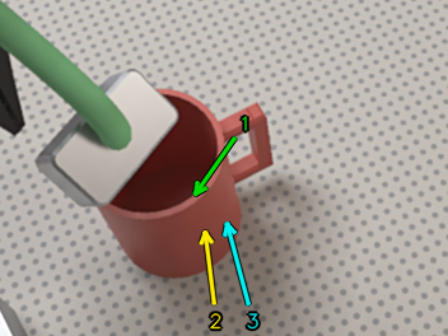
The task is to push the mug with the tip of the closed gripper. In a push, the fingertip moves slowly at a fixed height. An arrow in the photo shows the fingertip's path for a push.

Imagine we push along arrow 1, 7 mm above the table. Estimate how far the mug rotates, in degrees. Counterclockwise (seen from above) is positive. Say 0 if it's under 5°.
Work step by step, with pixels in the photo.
The push goes from (234, 138) to (195, 193).
In the photo, it goes mostly down.
The center of mass is at (177, 188). Projected to the push's height, it's at (185, 210).
The push's line passes through the center of mass.
Pushing down, through the center of mass, slides it with almost no turn.
Answer: 0
